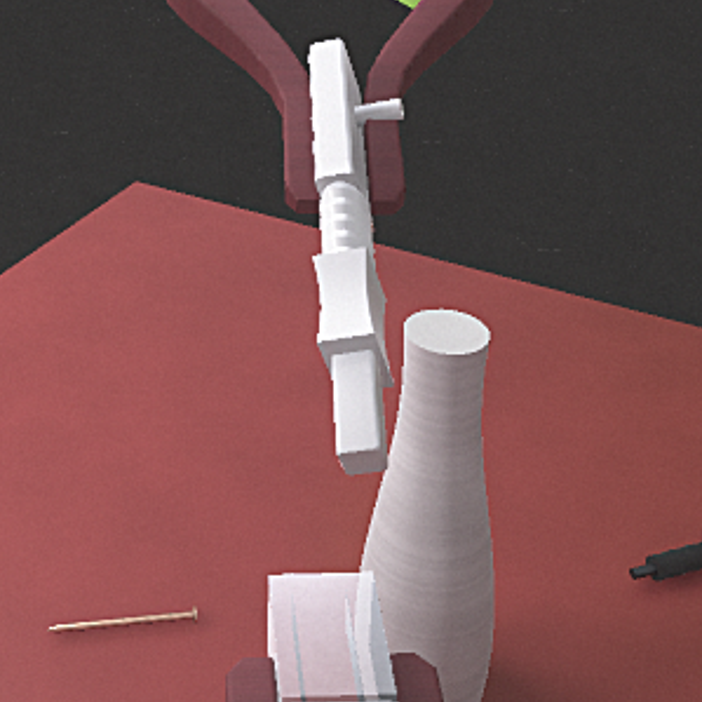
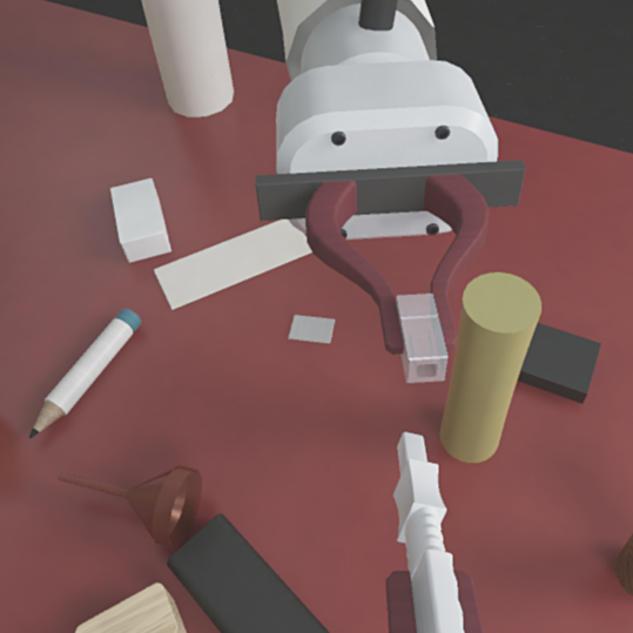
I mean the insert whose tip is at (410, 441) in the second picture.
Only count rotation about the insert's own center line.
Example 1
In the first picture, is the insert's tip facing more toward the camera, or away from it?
Toward

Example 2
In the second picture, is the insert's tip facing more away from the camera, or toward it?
Away

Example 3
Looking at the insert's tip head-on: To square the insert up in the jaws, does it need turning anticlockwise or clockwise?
Clockwise
